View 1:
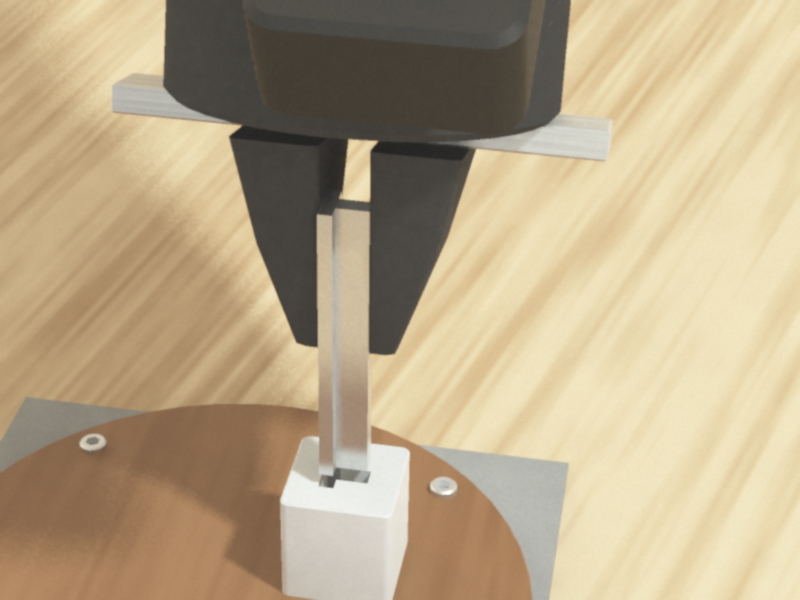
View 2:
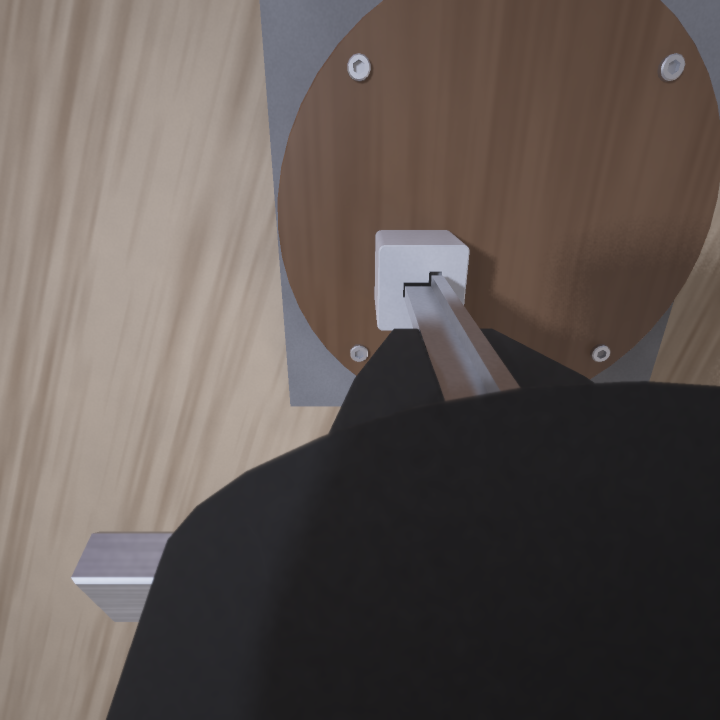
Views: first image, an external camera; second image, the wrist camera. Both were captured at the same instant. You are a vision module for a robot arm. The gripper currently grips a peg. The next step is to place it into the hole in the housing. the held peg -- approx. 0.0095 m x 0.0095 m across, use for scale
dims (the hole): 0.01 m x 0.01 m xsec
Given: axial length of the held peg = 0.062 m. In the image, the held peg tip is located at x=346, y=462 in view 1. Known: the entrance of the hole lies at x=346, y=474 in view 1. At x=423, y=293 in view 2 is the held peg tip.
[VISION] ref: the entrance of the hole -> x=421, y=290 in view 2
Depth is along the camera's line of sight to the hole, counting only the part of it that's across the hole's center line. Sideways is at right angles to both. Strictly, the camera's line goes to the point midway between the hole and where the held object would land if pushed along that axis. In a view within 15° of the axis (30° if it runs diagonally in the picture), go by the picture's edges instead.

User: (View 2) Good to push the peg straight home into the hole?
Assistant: Yes. It's lined up and straight, so push it straight in.
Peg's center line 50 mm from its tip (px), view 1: x=346, y=259
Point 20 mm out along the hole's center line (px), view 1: x=346, y=397
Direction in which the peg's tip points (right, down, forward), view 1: [-0.02, 0.83, 0.55]
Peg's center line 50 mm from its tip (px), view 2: x=464, y=383
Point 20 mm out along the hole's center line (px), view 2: x=433, y=314
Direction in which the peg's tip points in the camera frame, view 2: [0.00, -0.42, 0.91]
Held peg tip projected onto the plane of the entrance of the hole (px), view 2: x=421, y=290
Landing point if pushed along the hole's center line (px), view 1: x=346, y=474
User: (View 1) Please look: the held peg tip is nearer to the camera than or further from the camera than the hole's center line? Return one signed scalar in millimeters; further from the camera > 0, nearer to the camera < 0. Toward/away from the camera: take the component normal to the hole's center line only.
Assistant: 0.0
